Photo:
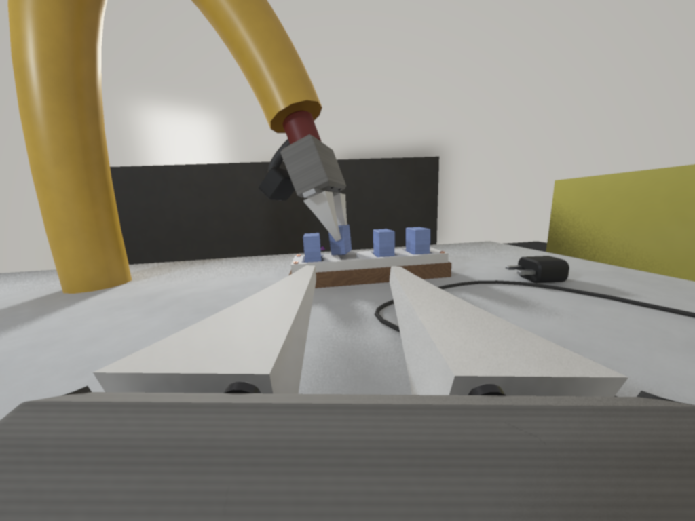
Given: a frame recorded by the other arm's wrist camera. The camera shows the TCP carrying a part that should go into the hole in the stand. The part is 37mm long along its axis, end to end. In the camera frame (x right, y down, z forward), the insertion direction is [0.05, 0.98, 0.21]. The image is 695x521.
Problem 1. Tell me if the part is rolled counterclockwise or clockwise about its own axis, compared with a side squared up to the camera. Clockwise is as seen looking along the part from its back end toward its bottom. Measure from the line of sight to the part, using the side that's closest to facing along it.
Clockwise
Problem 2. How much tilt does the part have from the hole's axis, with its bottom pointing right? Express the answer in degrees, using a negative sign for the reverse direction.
3
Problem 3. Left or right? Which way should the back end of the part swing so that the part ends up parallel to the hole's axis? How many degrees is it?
Right, 3 deg
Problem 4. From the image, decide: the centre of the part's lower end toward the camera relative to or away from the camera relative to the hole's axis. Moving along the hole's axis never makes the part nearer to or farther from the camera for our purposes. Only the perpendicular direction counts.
Away
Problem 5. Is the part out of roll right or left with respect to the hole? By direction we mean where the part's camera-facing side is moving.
Left
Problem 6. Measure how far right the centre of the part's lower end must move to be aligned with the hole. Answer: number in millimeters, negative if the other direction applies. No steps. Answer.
10
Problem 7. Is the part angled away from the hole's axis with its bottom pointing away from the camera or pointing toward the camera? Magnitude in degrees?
Toward, 2 deg
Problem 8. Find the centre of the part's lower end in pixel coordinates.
[341, 252]
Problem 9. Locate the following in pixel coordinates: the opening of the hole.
[349, 256]
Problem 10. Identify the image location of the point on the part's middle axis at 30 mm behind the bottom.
[339, 231]
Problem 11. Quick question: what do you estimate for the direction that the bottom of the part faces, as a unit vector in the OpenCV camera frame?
[0.10, 0.98, 0.19]
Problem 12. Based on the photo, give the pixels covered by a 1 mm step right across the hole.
0.8
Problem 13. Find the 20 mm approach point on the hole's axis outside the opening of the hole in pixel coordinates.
[348, 240]
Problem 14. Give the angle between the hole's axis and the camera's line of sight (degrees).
79 deg
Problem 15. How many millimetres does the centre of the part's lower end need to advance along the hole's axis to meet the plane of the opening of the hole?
1 mm
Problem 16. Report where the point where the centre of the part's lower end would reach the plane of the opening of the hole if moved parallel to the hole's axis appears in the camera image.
[341, 253]
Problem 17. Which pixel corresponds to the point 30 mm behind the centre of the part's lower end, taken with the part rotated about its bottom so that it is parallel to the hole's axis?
[340, 231]
